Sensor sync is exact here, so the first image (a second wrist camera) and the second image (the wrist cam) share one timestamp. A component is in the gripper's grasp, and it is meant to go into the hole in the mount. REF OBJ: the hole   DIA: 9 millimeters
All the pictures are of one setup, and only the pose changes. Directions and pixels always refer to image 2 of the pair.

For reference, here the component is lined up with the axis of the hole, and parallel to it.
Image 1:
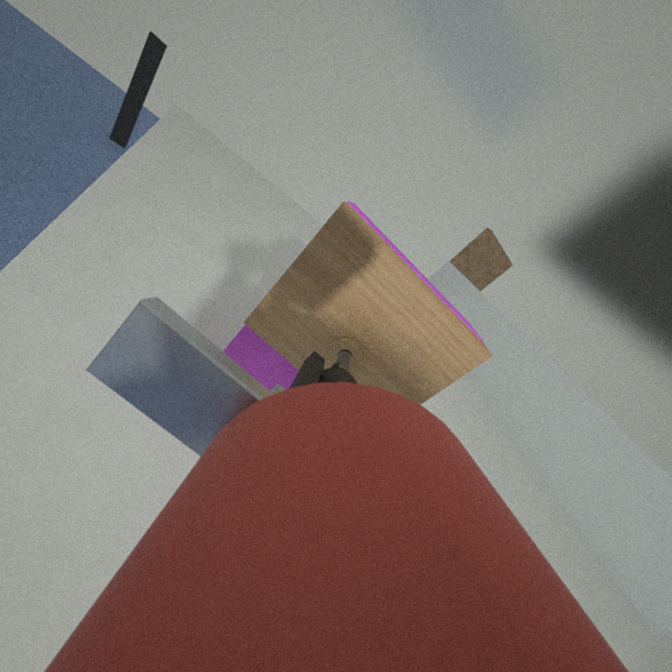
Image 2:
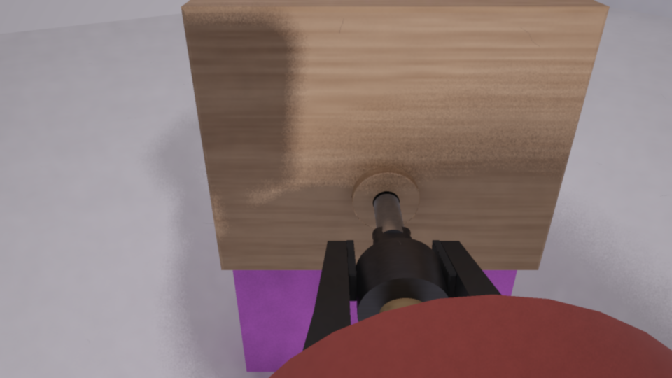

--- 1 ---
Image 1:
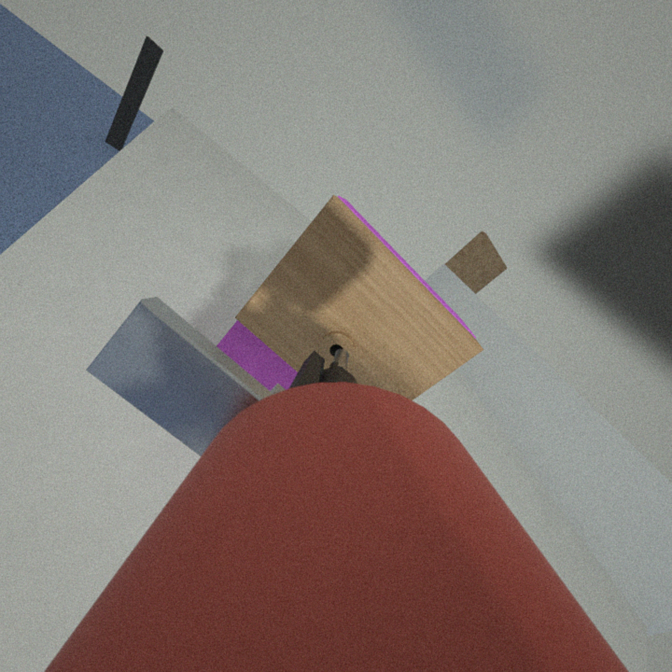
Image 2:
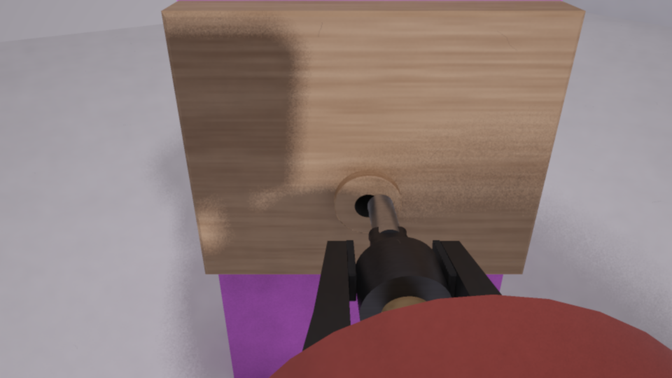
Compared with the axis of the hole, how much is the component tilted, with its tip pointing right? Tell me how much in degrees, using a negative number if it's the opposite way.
-3
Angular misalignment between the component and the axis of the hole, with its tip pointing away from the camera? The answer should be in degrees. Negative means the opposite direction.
-1
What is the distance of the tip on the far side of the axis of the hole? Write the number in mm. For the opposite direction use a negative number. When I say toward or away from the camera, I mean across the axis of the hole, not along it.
-0.3

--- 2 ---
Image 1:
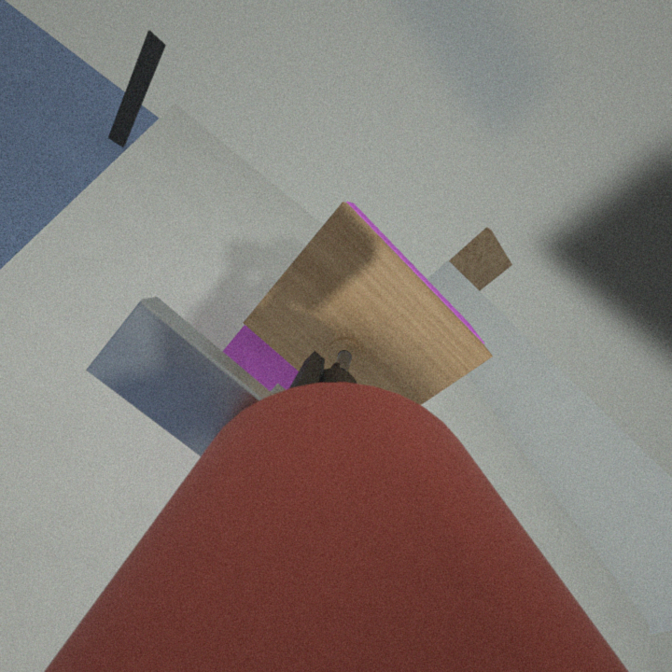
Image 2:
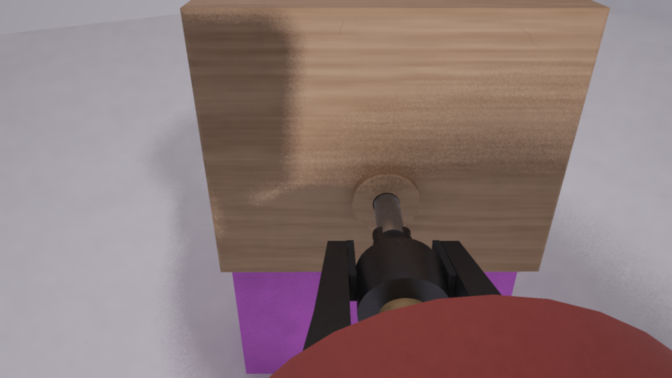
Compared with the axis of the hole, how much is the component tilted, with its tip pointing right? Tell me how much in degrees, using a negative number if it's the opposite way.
0
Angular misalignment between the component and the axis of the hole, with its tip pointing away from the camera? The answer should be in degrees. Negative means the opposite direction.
0
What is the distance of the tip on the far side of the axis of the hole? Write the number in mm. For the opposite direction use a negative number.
-0.2

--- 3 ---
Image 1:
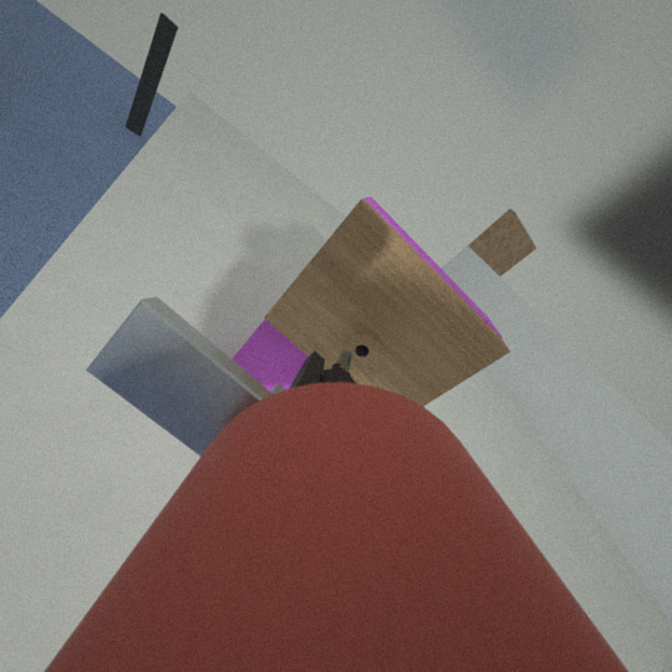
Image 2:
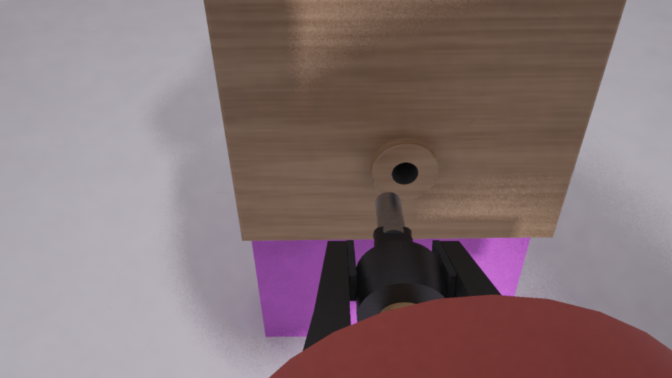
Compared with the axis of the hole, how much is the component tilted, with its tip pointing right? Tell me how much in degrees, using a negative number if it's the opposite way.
0
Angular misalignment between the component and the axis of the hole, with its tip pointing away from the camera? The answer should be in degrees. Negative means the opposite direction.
2
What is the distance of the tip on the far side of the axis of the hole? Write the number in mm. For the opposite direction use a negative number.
4.4

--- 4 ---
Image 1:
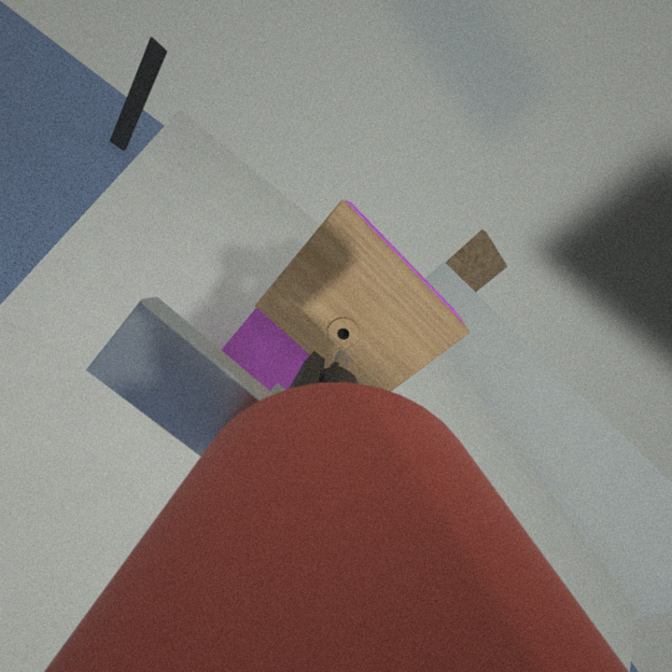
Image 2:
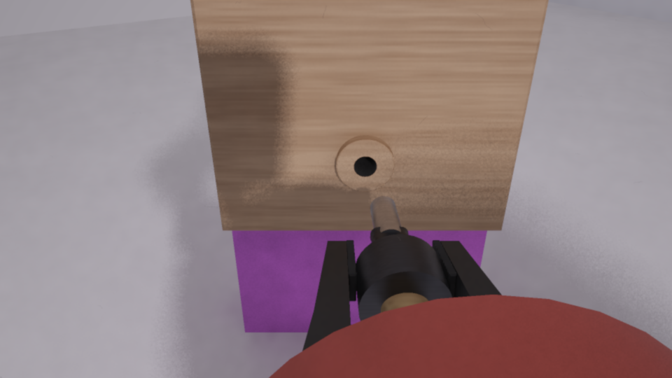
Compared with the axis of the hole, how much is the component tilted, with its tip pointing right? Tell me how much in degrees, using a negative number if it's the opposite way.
-2
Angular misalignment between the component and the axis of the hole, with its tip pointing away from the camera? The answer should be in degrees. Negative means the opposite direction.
2

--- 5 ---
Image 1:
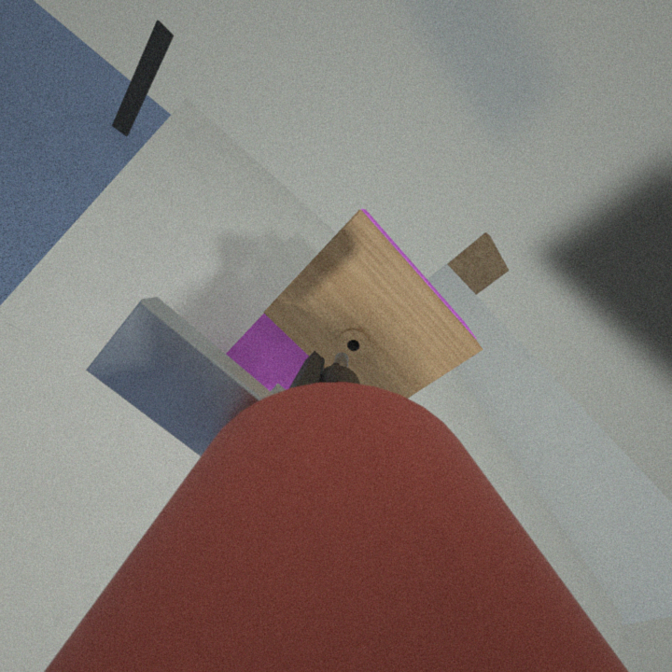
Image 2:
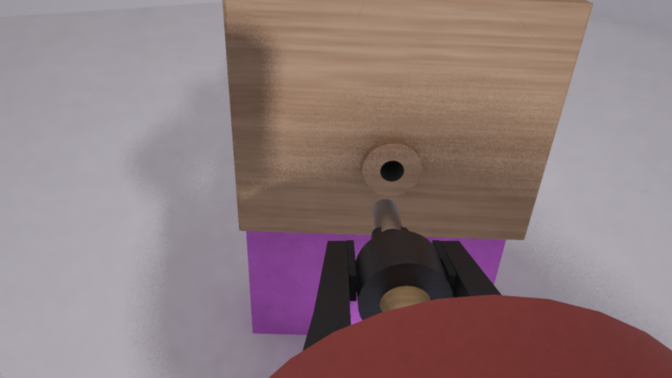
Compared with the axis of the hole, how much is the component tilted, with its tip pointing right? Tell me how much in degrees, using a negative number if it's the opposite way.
-2
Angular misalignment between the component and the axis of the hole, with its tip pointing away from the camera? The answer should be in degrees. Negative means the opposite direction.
6
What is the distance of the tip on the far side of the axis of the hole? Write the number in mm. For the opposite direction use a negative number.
0.6
